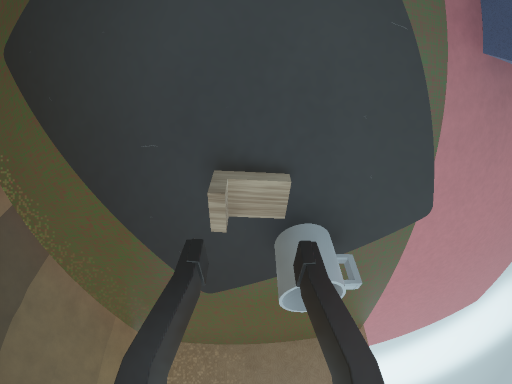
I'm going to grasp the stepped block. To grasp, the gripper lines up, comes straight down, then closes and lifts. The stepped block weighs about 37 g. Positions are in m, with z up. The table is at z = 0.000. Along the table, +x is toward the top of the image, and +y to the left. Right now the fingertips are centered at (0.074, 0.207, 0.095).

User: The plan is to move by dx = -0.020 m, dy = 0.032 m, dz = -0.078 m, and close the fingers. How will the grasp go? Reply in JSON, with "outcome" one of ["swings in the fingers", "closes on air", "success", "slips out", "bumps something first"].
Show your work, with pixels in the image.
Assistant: Open fingertips: (190, 202) and (248, 203)
Their height above the table: 0.017 m
Way in: clear.
The fingers overlap it by 0.020 m from their tips.
Width at the pads: 0.014 m
Once gripped, the pads press on it head-on.
Weight: about 37 g
Center of mass: (243, 197), 0.022 m horizontally from the middle of where it's gripped
The pads can hold that.
Answer: {"outcome": "success"}
